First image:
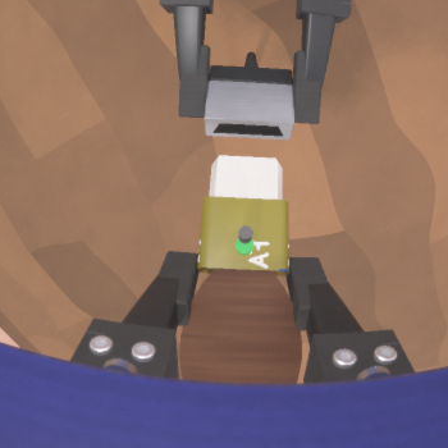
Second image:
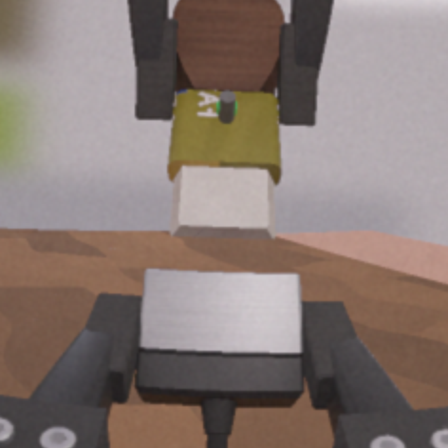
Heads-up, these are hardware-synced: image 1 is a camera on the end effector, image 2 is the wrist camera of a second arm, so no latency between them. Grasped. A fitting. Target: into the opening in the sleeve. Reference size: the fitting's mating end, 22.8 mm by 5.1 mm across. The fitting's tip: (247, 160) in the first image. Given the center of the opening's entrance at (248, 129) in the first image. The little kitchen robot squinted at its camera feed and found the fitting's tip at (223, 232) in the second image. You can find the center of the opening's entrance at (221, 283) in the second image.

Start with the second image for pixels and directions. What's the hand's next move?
It's lined up and straight, so guide it straight in.
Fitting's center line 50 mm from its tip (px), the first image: (241, 322)
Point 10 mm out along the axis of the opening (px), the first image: (247, 156)
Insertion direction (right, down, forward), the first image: [0.03, -0.87, 0.49]
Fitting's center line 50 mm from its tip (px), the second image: (226, 65)
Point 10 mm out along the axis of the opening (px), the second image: (222, 238)
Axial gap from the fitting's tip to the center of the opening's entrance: 11.5 mm
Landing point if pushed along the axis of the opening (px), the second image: (221, 283)
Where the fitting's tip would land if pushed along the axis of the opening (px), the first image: (248, 129)
